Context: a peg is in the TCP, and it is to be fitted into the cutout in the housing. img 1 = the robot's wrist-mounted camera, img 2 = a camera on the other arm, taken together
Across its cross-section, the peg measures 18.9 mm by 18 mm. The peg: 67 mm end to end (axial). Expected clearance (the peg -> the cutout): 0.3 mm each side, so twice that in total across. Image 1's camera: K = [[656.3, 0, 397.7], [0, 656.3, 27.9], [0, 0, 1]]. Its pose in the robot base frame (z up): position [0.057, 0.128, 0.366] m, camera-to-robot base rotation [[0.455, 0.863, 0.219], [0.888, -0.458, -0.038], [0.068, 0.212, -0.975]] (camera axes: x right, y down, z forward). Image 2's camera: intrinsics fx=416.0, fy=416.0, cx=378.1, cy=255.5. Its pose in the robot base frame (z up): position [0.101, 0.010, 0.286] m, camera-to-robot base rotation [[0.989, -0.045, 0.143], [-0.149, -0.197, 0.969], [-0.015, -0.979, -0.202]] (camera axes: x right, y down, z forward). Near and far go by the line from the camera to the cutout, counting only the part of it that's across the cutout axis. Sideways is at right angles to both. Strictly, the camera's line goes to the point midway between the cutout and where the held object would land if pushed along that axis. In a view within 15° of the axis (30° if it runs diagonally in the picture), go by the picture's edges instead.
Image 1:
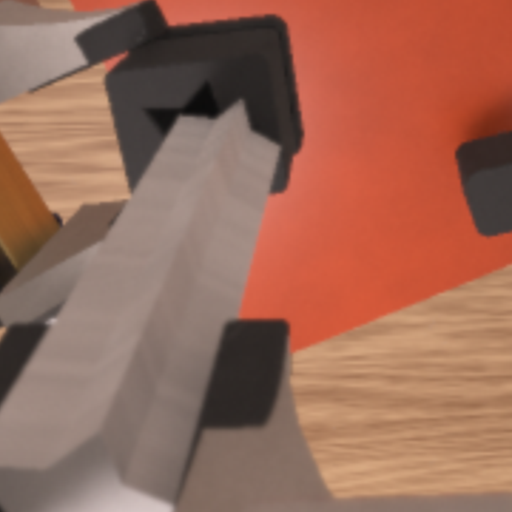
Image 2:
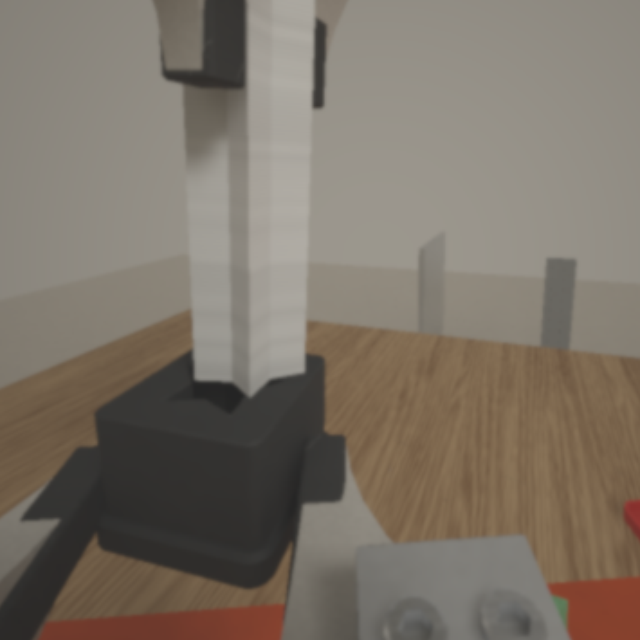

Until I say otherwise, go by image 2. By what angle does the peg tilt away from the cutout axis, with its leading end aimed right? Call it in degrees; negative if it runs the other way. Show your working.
Leading end at (251, 367)
50 mm back along its center line: (250, 83)
If it were straight, that would be at (243, 84)
The difference has a component of 6.2 px right
At about 6.56 px/mm, that's 6.2 / 6.56 = 0.9 mm
Its rear end leans asin(0.9 / 50) = 1° that way, so its leading end points left
Final answer: -1
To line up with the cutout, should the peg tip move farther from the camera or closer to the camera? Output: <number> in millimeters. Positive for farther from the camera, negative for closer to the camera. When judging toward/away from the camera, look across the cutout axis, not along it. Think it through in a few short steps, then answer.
Image 2: leading end at (251, 367), cutout at (225, 380)
Image 1: leading end at (226, 145), cutout at (198, 134)
Let g be the gap along the axis, d the offset away from image 2's camera, and s the offset to the right in image 2
s ≈ 4.6 mm
In image 2 it looks 1.7 mm out along the axis: 0.88 g + 0.47 d - 0.01 s = 1.7
In image 1 it looks -0.3 mm out along the axis: 0.46 g - 0.82 d + 0.36 s = -0.3
Solving: g = 0.5 mm, d = 2.7 mm
Final answer: -2.7
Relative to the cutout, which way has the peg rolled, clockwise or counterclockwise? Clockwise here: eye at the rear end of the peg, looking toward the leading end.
clockwise
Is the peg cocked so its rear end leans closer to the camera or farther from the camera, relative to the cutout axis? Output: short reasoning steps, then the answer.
Leading end at (251, 367)
50 mm back along its center line: (250, 83)
If it were straight, that would be at (243, 84)
The difference has a component of 2.3 px closer to the camera
At about 1.08 px/mm, that's 2.3 / 1.08 = 2.1 mm
Its rear end leans asin(2.1 / 50) = 2° that way, so its leading end points farther from the camera
Final answer: closer
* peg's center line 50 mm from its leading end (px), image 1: (137, 357)
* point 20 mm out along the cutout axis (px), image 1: (170, 189)
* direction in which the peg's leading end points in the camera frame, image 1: [-0.05, -0.30, 0.95]
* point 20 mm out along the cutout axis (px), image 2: (221, 271)
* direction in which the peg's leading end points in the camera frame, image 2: [-0.07, 0.97, 0.24]
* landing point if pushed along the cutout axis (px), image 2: (252, 370)
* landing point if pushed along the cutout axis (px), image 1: (226, 144)
